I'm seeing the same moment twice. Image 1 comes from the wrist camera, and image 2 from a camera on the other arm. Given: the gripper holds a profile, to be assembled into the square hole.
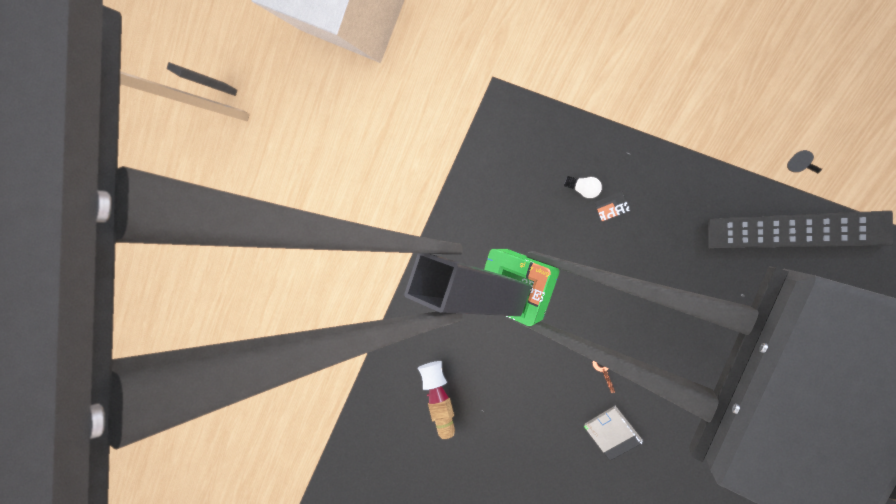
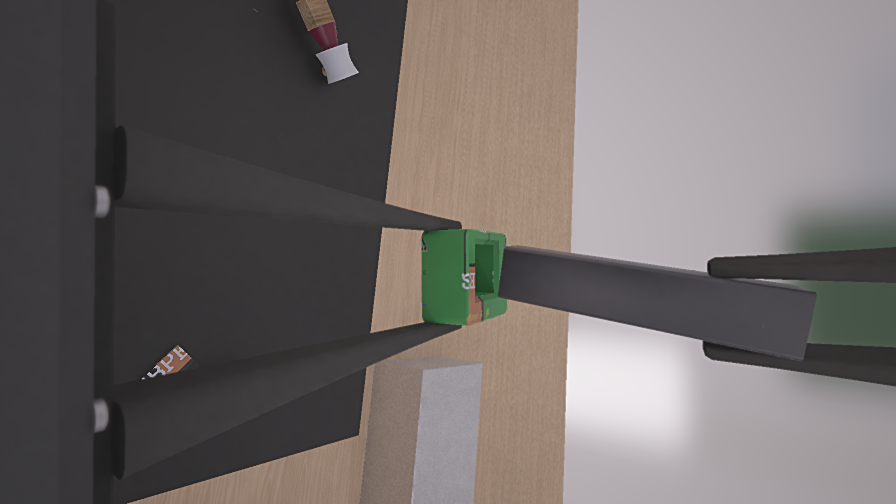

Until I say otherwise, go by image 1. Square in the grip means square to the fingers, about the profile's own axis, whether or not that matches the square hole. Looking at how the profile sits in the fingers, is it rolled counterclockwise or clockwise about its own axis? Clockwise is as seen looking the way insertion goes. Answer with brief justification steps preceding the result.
Across its tip, its midline runs from (505, 311) to (516, 279)
Square in the fingers, that would run from (510, 312) to (511, 278)
So it's rolled about 17° clockwise
Answer: Clockwise
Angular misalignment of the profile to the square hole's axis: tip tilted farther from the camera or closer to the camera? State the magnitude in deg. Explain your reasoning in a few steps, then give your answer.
Tip at (510, 295)
50 mm back along its center line: (474, 288)
If it were straight, that would be at (473, 306)
The difference has a component of 5.0 px closer to the camera
At about 1.82 px/mm, that's 5.0 / 1.82 = 2.7 mm
Its rear end leans asin(2.7 / 50) = 3° that way, so its tip points farther from the camera
Answer: Farther, 3°
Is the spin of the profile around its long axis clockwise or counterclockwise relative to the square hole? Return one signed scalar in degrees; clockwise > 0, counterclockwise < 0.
-3
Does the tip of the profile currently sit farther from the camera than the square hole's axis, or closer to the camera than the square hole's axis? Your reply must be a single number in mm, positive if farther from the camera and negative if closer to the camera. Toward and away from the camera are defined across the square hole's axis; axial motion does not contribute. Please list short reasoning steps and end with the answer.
Image 1: tip at (510, 295), square hole at (512, 291)
Image 2: tip at (509, 270), square hole at (488, 269)
Let g be the gap along the axis, d the offset away from image 1's camera, and s the offset downward in image 1
s ≈ 2.1 mm
In image 1 it looks 1.3 mm out along the axis: 0.37 g + 0.93 d - 0.01 s = 1.3
In image 2 it looks 8.4 mm out along the axis: 0.92 g + 0.31 d - 0.25 s = 8.4
Solving: g = 10.7 mm, d = -2.8 mm
Answer: -2.8
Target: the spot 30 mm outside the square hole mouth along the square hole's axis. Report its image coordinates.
(492, 296)
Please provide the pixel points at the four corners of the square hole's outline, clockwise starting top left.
(502, 269), (533, 281), (522, 314), (491, 300)
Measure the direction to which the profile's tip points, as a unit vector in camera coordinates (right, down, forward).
[0.49, 0.16, 0.86]
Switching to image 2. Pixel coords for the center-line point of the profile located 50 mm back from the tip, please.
(646, 294)
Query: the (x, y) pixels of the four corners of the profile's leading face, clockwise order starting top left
(504, 246), (519, 244), (513, 291), (497, 298)
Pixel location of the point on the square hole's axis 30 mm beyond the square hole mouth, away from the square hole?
(559, 270)
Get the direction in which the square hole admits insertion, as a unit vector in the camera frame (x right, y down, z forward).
[-0.87, 0.01, 0.49]
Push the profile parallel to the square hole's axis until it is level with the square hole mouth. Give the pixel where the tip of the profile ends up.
(484, 269)
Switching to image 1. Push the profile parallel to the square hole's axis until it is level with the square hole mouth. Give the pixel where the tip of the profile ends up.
(517, 293)
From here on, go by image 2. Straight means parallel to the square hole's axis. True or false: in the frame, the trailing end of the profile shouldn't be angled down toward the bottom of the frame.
True
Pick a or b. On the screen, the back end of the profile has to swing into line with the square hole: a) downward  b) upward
b
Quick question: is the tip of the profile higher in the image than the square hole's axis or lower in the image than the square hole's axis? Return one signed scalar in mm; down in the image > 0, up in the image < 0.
0.1
